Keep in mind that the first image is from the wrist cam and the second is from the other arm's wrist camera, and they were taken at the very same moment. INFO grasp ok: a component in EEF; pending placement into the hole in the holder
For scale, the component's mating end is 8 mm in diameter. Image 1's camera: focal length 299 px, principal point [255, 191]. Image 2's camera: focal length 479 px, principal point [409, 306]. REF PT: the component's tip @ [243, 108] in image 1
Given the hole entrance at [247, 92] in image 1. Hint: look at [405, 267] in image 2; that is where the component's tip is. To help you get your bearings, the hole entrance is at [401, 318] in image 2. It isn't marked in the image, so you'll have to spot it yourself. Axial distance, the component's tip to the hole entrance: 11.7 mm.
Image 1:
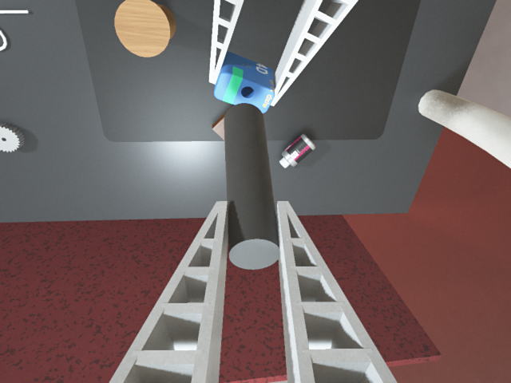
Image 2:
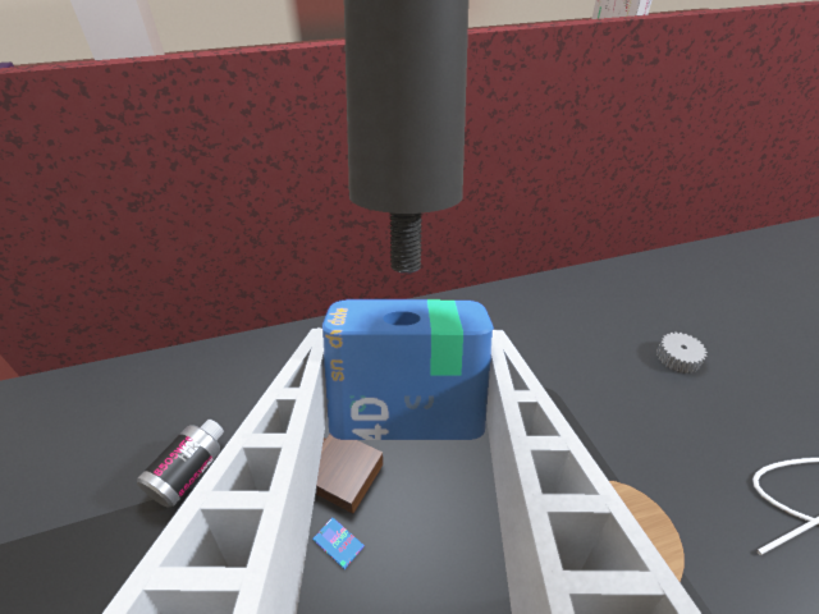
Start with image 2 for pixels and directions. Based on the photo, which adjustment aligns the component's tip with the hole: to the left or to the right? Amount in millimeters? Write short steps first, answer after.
Tip at [405, 267], hole at [401, 318]
Gap along the axis ≈ 11.7 mm
Pushed straight in, it lands at [405, 309]
Its miss has a component of 3.6 px to the right
Scale that way ≈ 3.85 px/mm
Offset = 3.6 / 3.85 = 0.9 mm
So: left, 0.9 mm
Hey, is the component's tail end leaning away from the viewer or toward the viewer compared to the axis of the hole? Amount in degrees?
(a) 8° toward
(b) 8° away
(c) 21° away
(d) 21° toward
a
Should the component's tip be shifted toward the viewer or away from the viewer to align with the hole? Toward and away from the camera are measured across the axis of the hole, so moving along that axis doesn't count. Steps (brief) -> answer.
Image 2: tip at [405, 267], hole at [401, 318]
Image 1: tip at [243, 108], hole at [247, 92]
Let g be the gap along the axis, d the offset away from image 2's camera, and s the offset to the right in image 2
s ≈ 0.9 mm
In image 2 it looks 13.2 mm out along the axis: 0.92 g + 0.38 d = 13.2
In image 1 it looks 10.8 mm out along the axis: 0.53 g + 0.79 d - 0.3 s = 10.8
Solving: g = 11.8 mm, d = 6.1 mm
So: toward
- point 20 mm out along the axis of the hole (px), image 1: [247, 108]
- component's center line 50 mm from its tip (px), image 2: [406, 45]
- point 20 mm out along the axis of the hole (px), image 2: [402, 240]
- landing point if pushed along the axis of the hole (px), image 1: [243, 98]
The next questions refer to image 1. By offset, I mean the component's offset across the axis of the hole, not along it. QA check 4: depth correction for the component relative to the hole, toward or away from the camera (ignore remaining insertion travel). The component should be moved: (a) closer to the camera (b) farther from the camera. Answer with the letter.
a
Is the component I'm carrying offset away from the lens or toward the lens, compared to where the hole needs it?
It's offset away from the lens.
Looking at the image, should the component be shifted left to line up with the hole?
No
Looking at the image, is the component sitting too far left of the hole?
Yes
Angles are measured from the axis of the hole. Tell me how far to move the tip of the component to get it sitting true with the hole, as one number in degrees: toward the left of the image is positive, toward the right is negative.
-3°
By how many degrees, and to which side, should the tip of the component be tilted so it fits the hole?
3° to the right
